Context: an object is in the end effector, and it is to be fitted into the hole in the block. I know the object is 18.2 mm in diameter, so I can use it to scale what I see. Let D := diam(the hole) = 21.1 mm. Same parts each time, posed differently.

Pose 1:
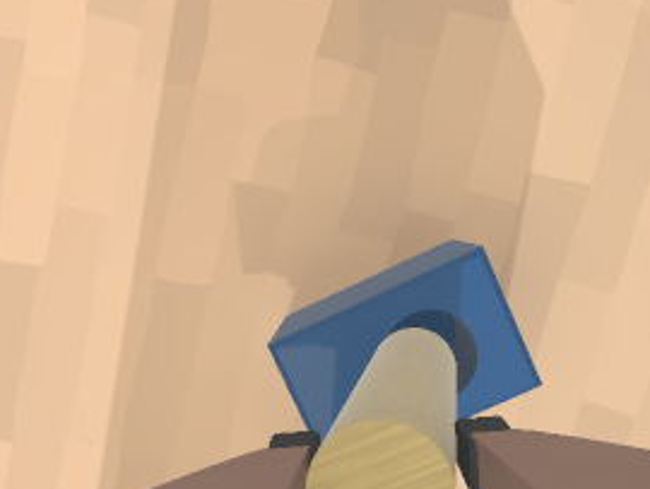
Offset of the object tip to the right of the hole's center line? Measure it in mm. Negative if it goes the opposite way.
-4
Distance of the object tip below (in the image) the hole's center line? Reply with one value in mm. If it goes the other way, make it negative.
2
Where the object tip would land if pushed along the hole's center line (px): (411, 364)
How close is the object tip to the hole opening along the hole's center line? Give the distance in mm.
Hard to tell from nearly end-on: about 0 to 13 mm. A look from the side would help.

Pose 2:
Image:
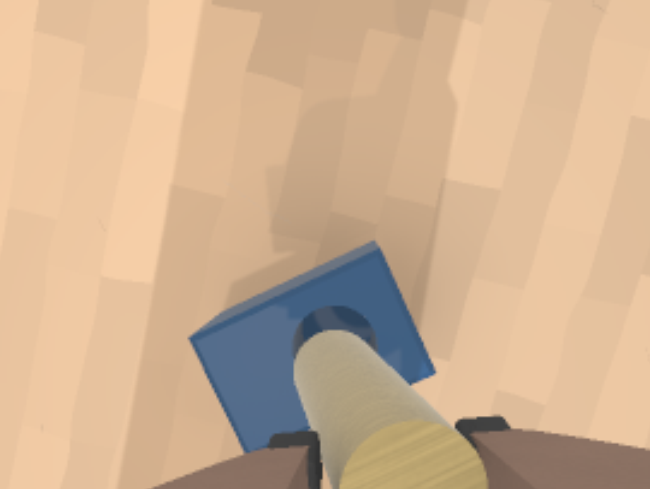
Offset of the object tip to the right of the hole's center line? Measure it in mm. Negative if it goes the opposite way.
1
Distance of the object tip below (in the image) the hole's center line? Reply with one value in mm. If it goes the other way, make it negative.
1
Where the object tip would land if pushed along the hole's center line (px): (336, 352)
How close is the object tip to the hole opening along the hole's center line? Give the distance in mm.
Hard to tell from nearly end-on: about 10 to 34 mm. A look from the side would help.

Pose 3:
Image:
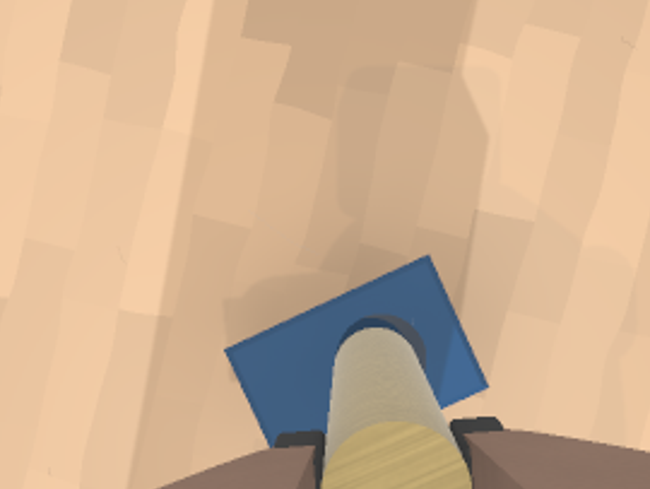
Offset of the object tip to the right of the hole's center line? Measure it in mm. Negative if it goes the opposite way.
-2
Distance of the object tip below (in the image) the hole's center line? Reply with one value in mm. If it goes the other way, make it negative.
2
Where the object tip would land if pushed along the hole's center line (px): (372, 367)
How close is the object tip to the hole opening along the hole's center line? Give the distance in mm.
Hard to tell from nearly end-on: about 0 to 19 mm. A look from the side would help.

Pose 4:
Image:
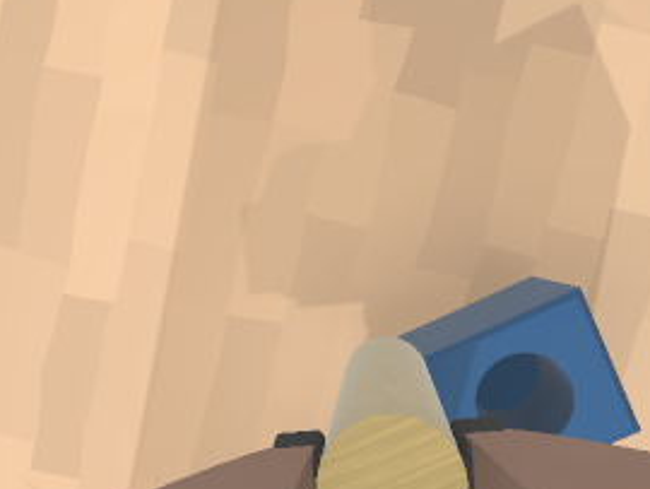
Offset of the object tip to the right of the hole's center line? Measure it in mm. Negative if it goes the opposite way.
-30
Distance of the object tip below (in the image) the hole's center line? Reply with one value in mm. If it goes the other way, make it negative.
-5
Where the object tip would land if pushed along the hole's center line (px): (385, 377)
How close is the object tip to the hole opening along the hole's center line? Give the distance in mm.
Hard to tell from nearly end-on: about 0 to 6 mm. A look from the side would help.

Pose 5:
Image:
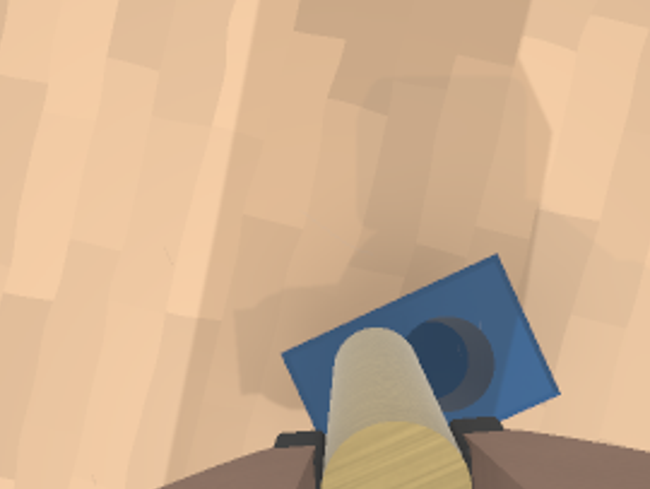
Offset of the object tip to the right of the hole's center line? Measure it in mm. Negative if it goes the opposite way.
-15
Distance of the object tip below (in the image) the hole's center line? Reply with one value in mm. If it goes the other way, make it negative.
1
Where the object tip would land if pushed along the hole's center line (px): (375, 368)
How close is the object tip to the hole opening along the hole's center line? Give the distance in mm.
Hard to tell from nearly end-on: about 0 to 9 mm. A look from the side would help.

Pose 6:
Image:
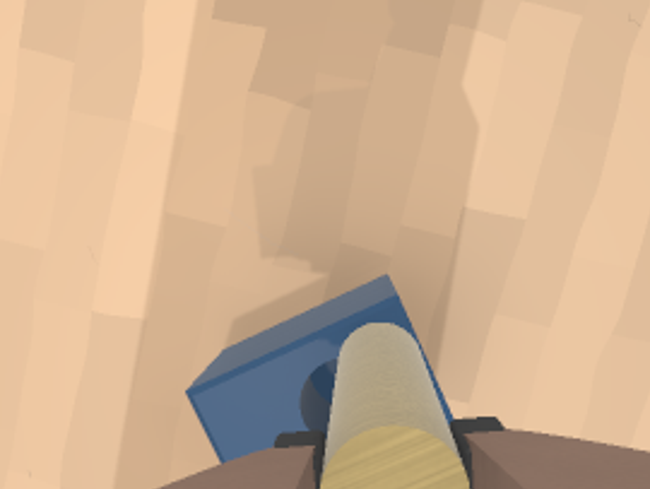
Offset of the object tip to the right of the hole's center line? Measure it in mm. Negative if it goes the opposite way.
7
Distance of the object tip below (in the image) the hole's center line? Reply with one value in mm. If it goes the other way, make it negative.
-10
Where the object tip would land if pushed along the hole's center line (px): (379, 361)
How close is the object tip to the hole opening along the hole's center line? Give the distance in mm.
Hard to tell from nearly end-on: about 0 to 9 mm. A look from the side would help.

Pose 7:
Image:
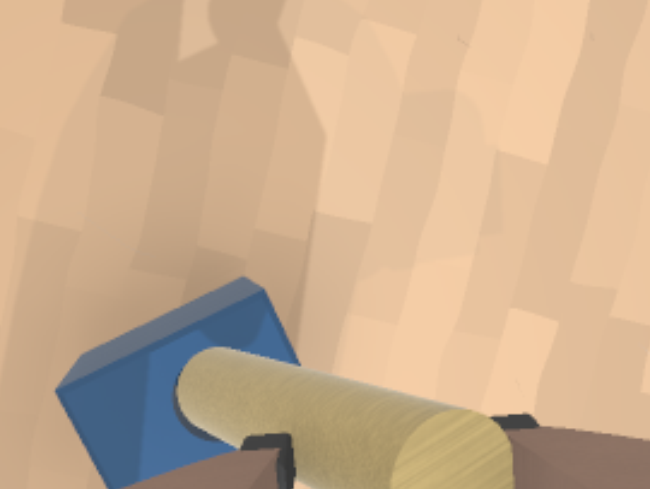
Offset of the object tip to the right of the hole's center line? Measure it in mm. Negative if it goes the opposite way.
-1
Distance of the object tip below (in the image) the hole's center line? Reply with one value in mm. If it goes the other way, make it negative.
-4
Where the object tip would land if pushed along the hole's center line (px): (215, 379)
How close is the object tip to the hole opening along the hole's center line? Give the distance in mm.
Hard to tell from nearly end-on: about 0 to 20 mm. A look from the side would help.

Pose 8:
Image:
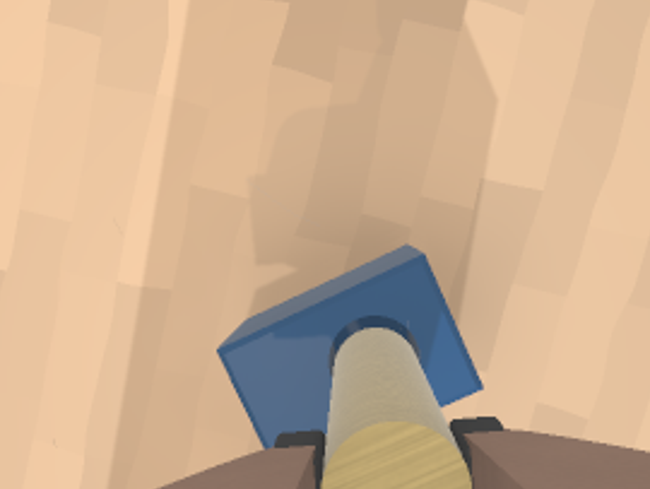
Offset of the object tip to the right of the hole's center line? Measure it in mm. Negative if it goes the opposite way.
0
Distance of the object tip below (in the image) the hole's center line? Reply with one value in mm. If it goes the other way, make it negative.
0
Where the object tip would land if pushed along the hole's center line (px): (374, 361)
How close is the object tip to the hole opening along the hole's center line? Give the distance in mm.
Hard to tell from nearly end-on: about 0 to 17 mm. A look from the side would help.
